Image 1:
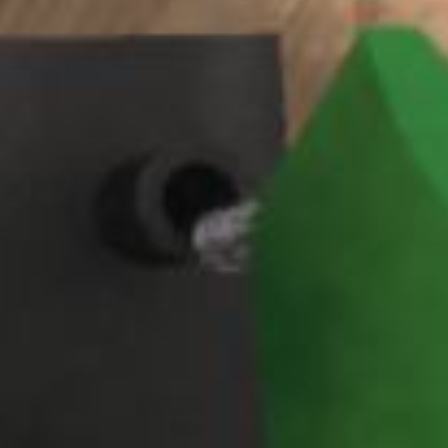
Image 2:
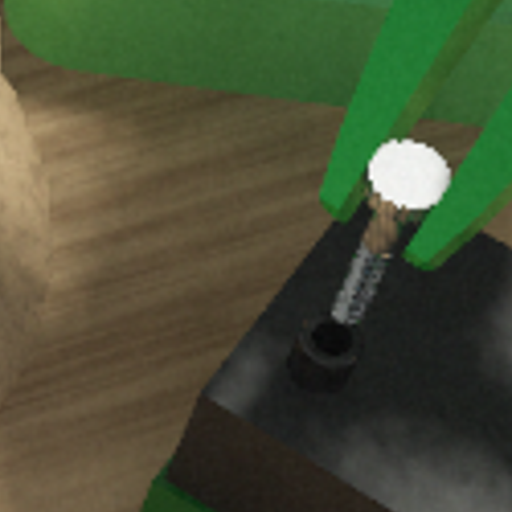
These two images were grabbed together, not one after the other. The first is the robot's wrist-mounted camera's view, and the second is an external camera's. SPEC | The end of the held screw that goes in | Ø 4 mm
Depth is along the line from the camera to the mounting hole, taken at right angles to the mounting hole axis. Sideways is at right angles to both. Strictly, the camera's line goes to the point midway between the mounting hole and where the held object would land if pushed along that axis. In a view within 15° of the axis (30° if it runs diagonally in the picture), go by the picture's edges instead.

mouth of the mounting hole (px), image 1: (199, 200)
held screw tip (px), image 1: (223, 242)
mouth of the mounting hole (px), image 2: (332, 338)
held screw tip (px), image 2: (346, 312)
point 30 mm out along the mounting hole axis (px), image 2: (398, 200)
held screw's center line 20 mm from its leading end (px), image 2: (386, 225)
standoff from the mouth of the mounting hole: 2.1 mm
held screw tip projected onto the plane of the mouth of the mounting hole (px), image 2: (342, 321)
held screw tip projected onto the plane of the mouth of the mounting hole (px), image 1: (207, 245)
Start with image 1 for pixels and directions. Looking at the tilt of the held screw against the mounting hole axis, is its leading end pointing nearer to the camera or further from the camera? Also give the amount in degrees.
1° nearer
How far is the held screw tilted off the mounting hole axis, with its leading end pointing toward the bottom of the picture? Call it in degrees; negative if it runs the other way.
3
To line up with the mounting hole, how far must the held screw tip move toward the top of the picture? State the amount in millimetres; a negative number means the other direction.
3.1
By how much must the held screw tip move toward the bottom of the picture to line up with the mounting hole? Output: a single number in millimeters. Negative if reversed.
-3.1
